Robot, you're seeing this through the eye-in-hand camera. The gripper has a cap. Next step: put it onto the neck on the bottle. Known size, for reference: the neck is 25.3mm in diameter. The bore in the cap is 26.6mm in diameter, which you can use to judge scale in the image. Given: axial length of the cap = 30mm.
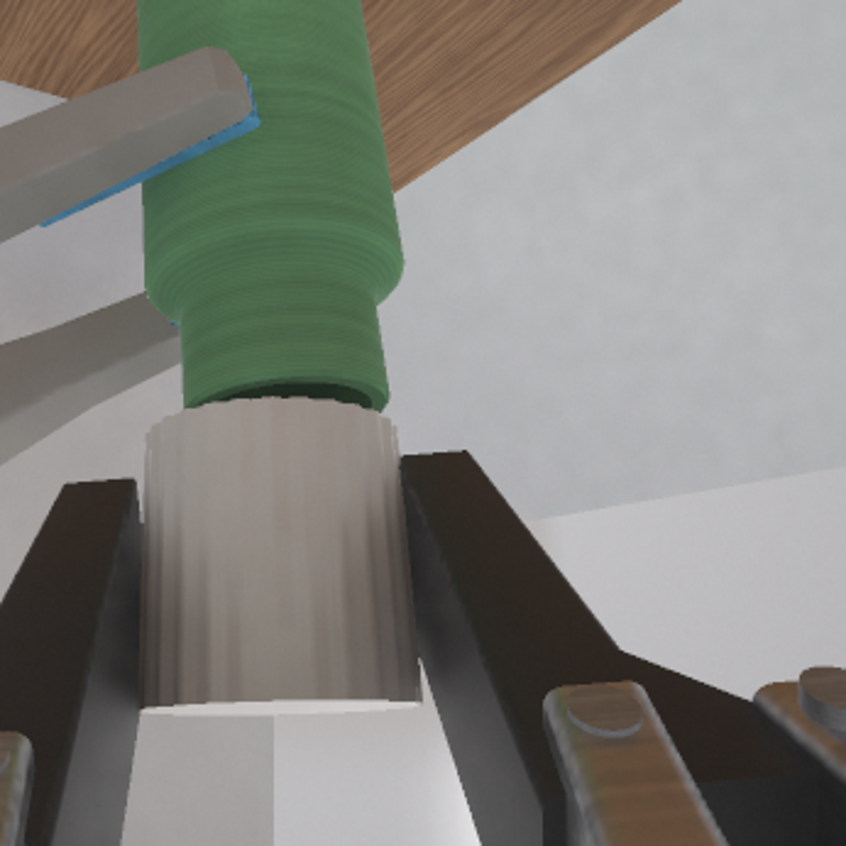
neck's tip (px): (287, 412)
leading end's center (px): (271, 439)
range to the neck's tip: 11.8 cm
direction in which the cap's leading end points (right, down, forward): [-0.02, -0.89, 0.46]
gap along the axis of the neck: 3.1 mm
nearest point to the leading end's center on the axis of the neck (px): (289, 437)
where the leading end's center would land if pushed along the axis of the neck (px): (269, 414)

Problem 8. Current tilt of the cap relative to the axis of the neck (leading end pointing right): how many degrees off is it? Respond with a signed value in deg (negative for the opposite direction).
3

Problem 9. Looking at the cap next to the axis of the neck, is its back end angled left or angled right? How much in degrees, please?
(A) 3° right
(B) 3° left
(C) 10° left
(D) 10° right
B

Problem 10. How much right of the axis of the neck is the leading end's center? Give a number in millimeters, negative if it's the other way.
-2.2

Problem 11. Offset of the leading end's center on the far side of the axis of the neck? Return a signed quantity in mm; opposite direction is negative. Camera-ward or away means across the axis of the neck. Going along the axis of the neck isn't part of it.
0.2
